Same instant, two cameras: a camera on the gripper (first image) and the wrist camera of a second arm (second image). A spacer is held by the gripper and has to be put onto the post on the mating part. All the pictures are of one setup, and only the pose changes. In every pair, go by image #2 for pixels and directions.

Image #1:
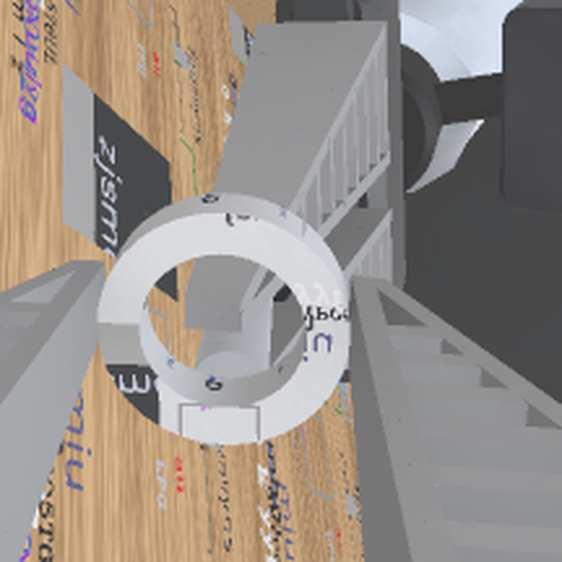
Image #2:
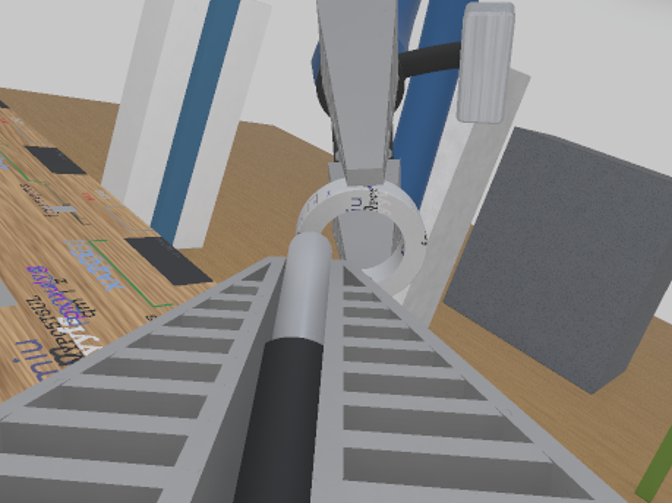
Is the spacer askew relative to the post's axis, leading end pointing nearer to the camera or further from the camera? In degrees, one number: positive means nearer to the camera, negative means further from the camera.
+1

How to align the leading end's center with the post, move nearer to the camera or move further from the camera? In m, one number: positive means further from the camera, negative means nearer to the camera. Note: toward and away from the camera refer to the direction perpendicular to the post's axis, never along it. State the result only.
+0.0006

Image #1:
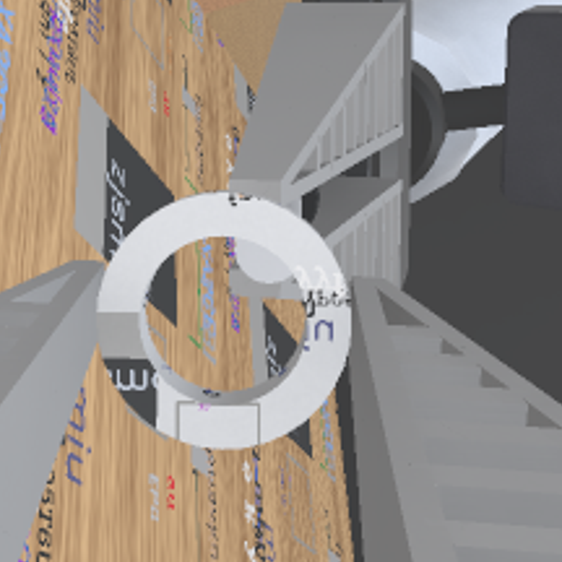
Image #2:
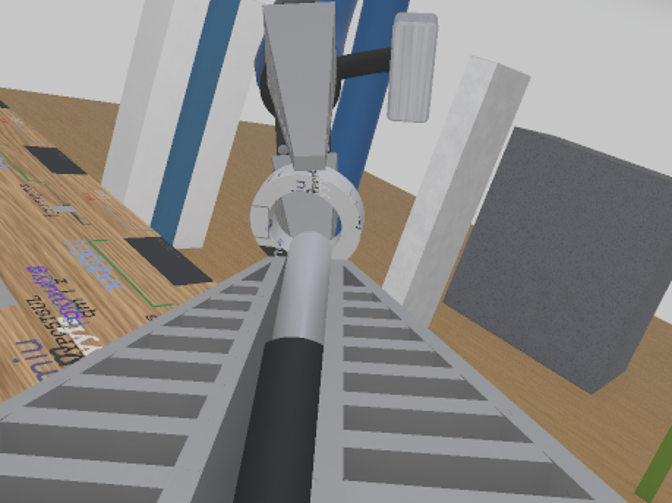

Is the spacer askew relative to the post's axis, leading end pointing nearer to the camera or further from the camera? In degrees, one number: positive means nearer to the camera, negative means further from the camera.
-2

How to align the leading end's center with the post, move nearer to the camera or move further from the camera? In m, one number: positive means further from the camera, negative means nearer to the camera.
-0.0061

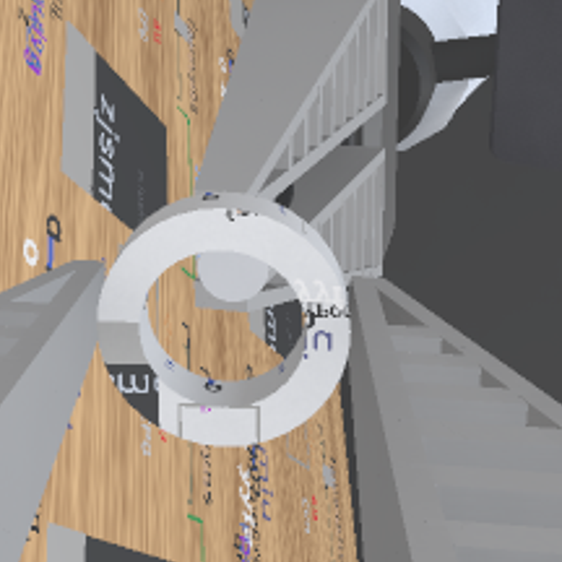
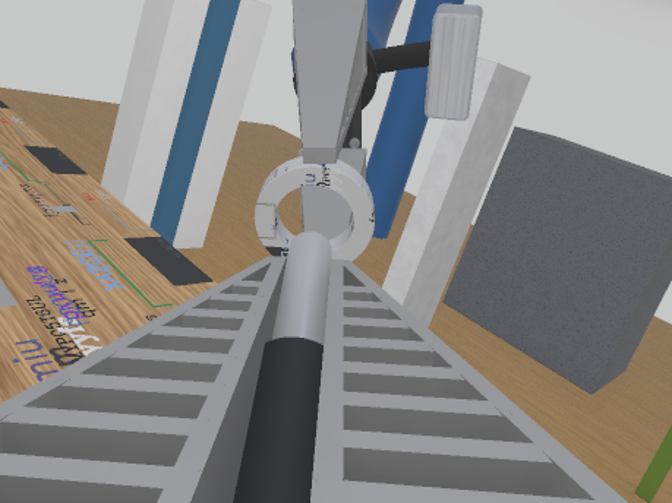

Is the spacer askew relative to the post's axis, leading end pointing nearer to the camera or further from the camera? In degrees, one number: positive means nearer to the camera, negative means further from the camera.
0

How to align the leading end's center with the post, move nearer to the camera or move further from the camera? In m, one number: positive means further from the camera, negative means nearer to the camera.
0.0000

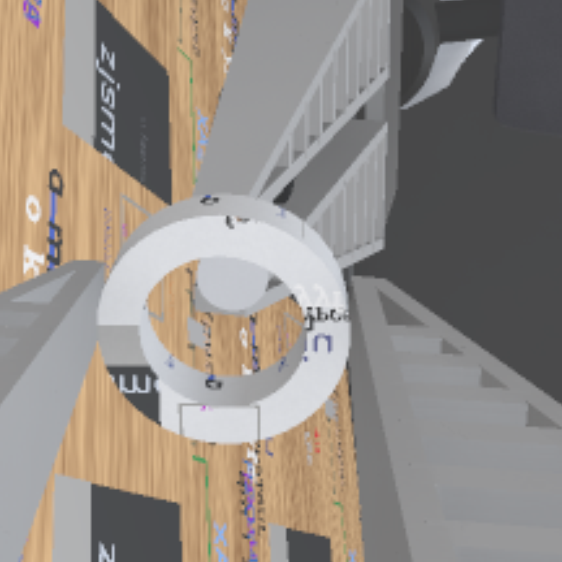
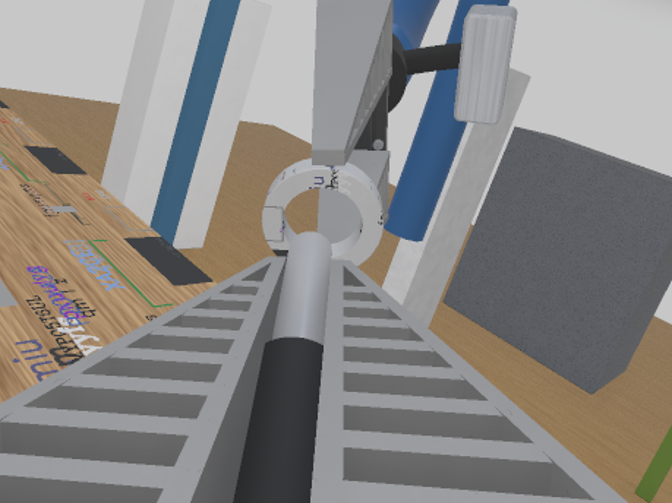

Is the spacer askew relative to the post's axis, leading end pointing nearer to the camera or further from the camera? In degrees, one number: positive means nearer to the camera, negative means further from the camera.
0

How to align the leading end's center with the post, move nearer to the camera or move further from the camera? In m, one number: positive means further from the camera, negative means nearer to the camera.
+0.0003

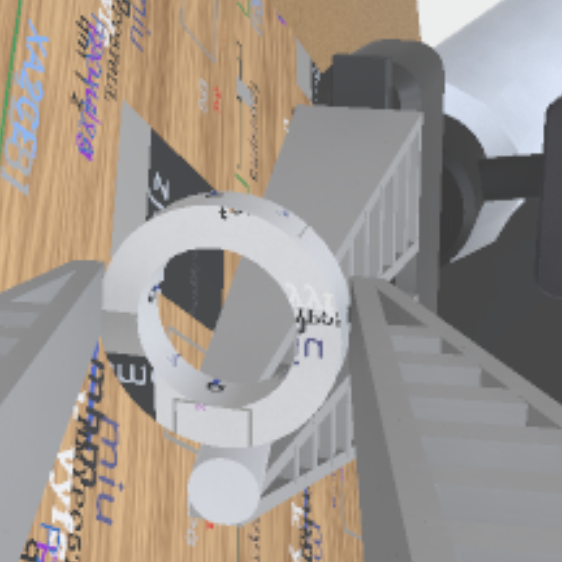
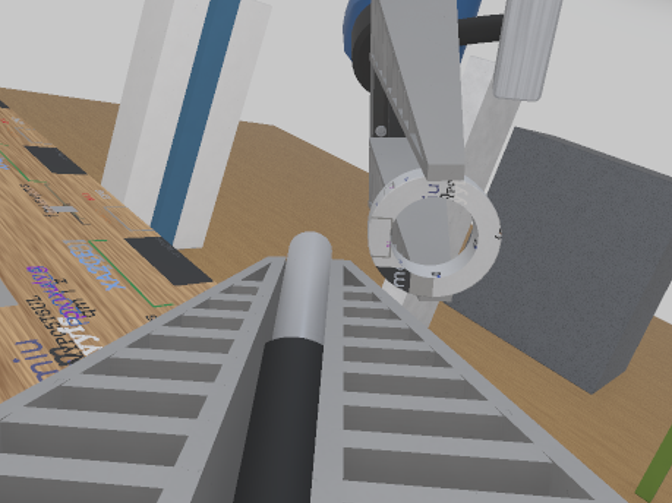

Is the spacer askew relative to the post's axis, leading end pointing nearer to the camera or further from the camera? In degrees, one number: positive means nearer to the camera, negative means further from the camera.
+8
